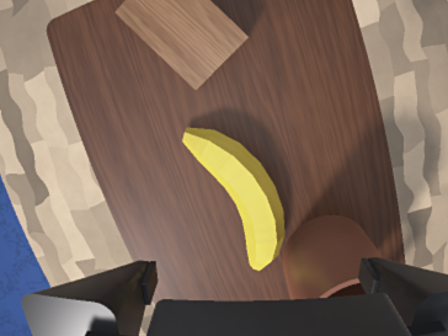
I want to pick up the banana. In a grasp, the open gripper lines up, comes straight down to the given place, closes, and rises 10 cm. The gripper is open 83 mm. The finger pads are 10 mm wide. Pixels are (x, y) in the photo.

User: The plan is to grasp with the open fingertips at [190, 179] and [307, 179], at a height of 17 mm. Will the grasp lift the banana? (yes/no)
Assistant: no
